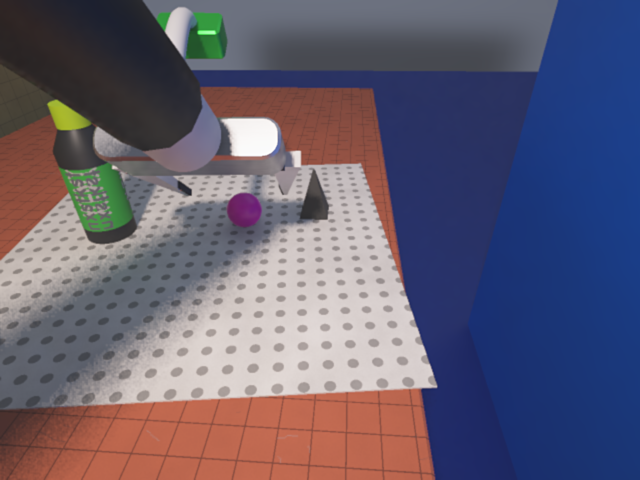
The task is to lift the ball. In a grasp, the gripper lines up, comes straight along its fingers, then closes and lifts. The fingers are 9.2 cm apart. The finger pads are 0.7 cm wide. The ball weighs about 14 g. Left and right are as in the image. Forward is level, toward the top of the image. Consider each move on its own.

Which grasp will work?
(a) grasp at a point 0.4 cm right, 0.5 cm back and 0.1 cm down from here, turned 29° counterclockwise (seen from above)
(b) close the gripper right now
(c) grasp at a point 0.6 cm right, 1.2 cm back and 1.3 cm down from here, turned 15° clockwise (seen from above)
(c)

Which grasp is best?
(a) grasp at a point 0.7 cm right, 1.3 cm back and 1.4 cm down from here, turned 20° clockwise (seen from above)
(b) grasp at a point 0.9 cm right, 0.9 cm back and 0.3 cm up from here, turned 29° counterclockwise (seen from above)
(a)

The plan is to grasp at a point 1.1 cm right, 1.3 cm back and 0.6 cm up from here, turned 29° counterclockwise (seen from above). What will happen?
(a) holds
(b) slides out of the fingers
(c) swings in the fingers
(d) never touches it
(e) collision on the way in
d

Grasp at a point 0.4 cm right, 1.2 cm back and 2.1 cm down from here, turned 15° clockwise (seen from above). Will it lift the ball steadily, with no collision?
Yes.

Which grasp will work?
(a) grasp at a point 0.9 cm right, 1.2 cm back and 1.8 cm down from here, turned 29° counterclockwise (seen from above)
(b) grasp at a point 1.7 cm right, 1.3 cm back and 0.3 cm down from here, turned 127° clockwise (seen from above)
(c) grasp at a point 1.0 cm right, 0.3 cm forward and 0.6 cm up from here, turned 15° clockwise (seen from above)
(a)

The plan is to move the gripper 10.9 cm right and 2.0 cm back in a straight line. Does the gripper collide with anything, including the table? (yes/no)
yes

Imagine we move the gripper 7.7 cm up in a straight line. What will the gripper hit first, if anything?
Nothing
